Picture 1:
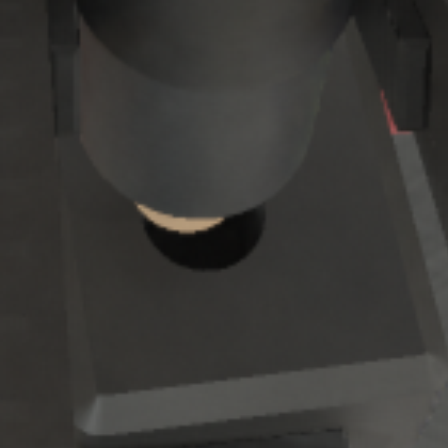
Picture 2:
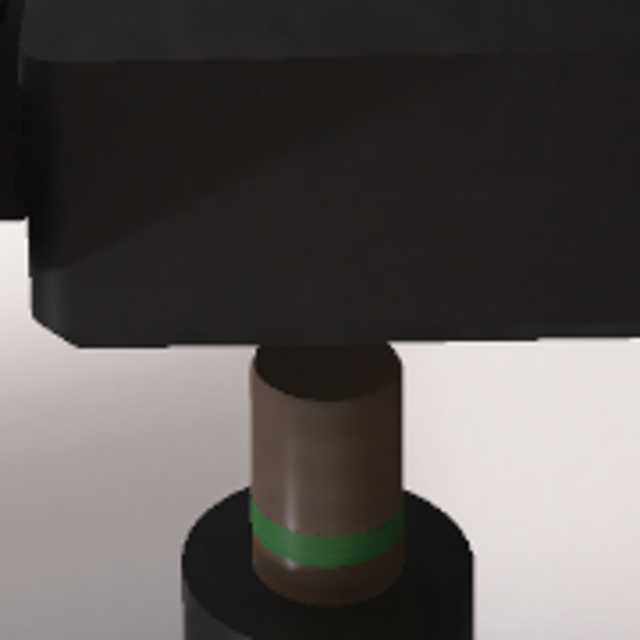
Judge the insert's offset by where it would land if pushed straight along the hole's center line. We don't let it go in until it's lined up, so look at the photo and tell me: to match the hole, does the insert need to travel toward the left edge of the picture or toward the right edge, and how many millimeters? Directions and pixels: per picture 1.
Toward the right edge, 1.7 mm

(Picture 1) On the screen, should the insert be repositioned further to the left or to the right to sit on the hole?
It should be repositioned further to the right.

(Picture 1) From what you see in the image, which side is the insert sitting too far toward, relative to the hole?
The left
